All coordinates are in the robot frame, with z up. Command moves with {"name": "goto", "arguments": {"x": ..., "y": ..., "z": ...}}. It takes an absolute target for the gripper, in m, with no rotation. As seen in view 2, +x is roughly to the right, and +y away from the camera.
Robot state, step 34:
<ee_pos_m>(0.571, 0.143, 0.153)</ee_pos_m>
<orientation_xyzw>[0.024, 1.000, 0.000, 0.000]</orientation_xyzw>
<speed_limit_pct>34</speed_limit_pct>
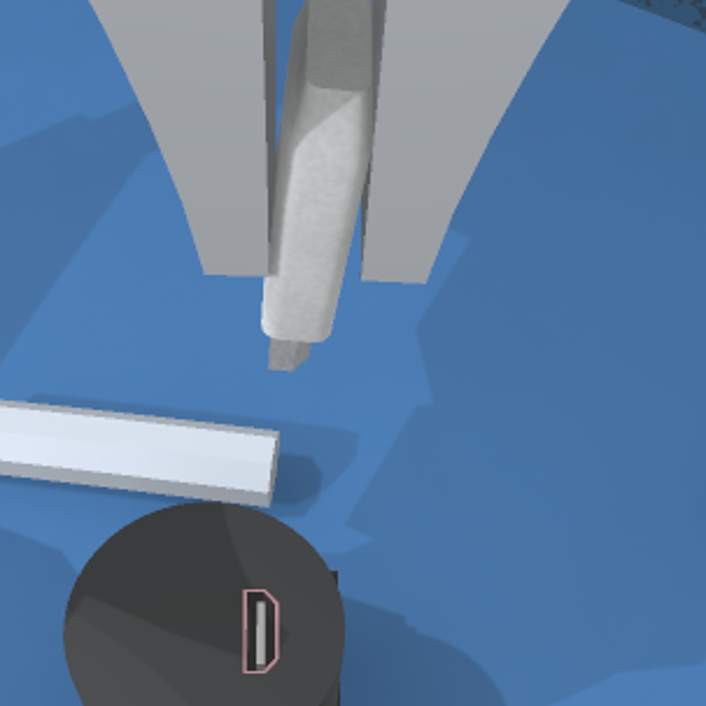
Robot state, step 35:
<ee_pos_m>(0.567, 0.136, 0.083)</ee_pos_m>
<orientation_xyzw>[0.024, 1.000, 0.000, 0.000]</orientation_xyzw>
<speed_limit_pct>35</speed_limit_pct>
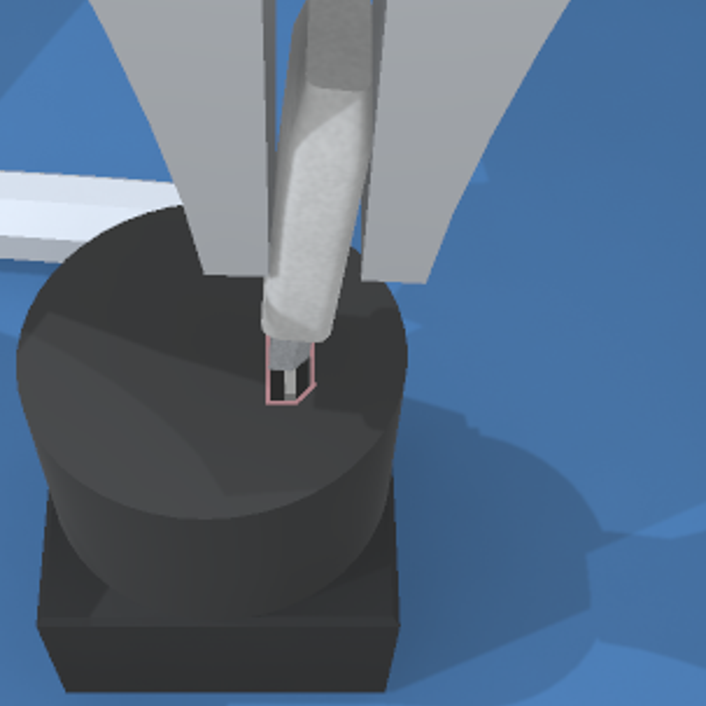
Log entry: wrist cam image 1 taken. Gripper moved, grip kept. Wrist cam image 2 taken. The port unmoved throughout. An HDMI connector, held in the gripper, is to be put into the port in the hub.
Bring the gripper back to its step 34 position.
{"name": "goto", "arguments": {"x": 0.571, "y": 0.143, "z": 0.153}}

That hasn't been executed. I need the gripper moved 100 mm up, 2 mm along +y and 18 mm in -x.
{"name": "goto", "arguments": {"x": 0.549, "y": 0.138, "z": 0.183}}
